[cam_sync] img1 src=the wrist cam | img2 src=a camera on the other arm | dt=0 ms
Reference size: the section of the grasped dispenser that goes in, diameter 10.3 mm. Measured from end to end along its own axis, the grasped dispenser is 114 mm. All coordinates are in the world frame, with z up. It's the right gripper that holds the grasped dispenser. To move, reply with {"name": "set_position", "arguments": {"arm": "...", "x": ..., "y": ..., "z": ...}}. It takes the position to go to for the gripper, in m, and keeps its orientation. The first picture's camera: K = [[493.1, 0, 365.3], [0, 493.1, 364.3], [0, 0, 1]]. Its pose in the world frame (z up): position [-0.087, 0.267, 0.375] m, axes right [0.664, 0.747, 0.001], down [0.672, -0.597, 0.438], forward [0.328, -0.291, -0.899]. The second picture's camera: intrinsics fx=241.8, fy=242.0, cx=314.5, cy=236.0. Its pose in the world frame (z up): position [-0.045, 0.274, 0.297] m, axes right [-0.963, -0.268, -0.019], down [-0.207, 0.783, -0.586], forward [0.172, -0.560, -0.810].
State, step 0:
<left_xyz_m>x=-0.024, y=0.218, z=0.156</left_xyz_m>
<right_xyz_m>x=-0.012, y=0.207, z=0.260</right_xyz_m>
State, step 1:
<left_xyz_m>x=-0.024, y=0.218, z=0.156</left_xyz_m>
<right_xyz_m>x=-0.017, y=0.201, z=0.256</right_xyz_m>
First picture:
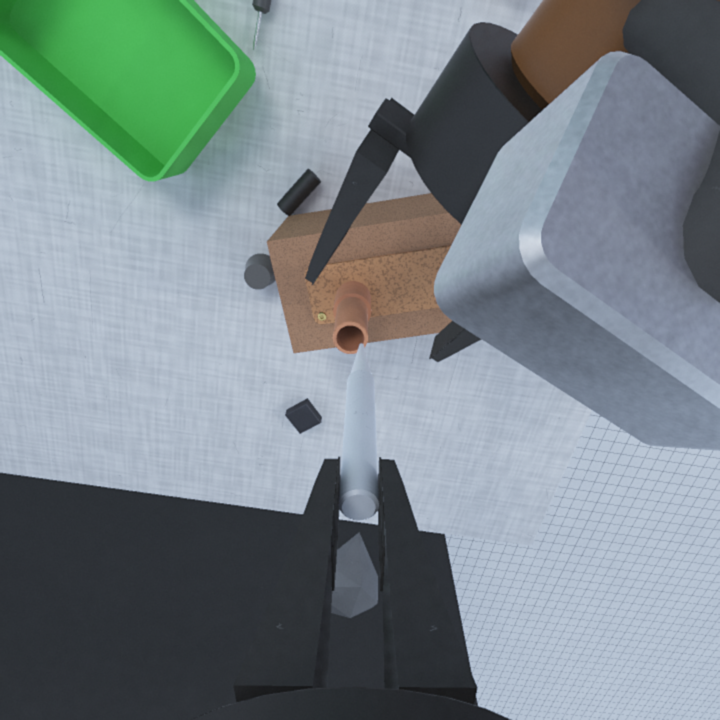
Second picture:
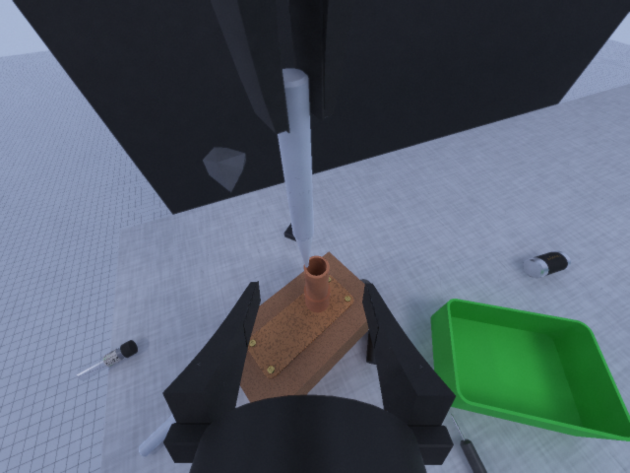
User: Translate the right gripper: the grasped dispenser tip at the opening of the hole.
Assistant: {"name": "set_position", "arguments": {"arm": "right", "x": -0.023, "y": 0.199, "z": 0.256}}
